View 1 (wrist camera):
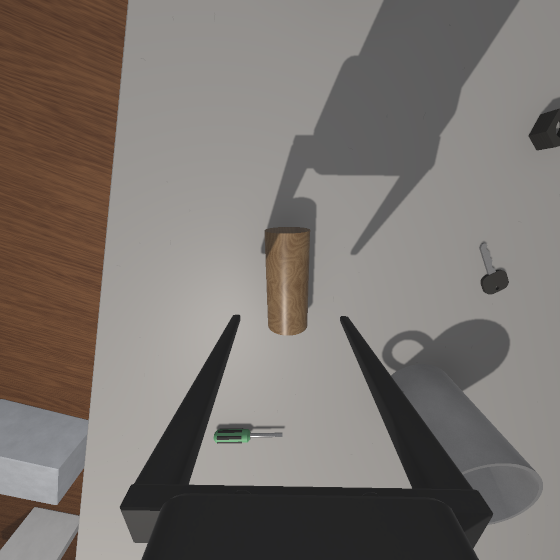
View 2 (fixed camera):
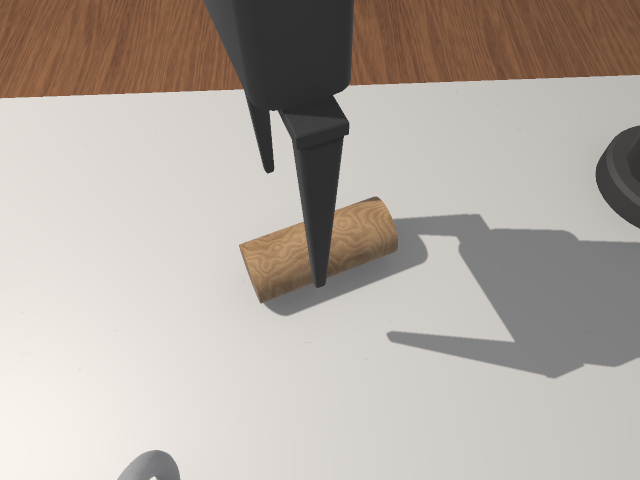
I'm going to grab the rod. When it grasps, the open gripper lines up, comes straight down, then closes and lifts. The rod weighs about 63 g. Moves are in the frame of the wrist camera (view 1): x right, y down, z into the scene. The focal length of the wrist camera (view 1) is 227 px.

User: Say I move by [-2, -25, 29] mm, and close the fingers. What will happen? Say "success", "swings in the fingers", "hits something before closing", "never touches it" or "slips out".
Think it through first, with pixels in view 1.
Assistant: Open fingertips: [243, 283] and [329, 284]
Their height above the table: 23 mm
Way in: clear.
The fingers overlap it by 15 mm from their tips.
Width at the pads: 36 mm
Once gripped, the pads press on it about 15° from head-on.
Weight: about 63 g
Center of mass: [287, 280], 2 mm horizontally from the middle of where it's gripped
The pads can hold that.
Answer: success

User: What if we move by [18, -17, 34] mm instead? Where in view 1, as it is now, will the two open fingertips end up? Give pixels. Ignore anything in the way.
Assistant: [266, 292] and [349, 293]

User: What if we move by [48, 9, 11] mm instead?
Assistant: [302, 326] and [396, 328]

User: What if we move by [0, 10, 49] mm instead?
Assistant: [249, 319] and [326, 320]
